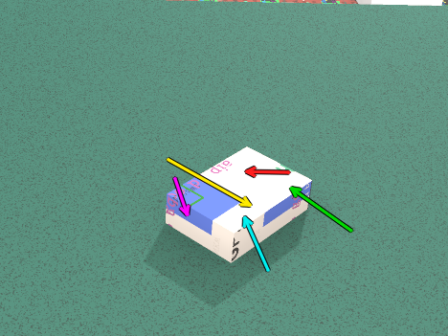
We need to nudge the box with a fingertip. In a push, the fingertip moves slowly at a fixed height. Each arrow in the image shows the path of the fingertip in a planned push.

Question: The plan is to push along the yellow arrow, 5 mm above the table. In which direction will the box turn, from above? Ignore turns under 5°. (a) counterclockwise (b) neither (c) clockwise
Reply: c
